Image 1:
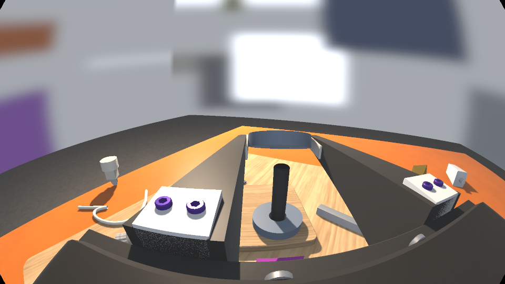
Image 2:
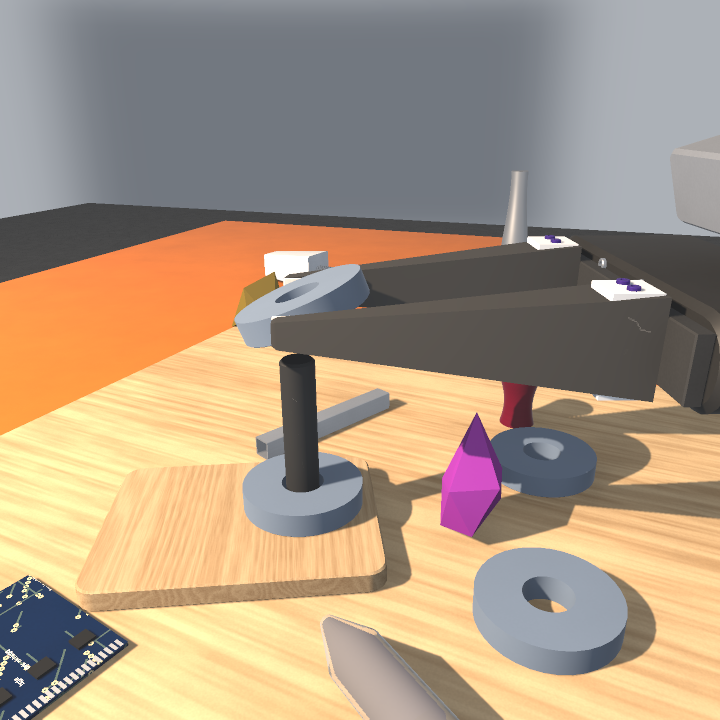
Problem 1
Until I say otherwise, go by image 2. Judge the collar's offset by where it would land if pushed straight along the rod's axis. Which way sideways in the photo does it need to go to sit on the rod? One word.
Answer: left
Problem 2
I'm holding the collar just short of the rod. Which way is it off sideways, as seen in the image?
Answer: Right.
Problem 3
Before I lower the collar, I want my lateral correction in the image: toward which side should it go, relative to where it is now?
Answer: The left.
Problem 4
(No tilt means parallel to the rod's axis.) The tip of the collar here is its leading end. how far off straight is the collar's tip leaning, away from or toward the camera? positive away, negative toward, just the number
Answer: -4°
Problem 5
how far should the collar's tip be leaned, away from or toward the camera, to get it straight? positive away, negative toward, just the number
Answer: +4°
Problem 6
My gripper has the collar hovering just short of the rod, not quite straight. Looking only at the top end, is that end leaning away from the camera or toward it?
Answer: Away from the camera.
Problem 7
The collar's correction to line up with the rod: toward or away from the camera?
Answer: Away
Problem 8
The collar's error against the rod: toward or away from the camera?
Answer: Toward
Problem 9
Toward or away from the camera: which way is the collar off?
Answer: Toward the camera
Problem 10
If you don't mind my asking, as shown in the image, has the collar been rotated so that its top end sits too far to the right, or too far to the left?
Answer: Its top end sits 21° too far to the left.
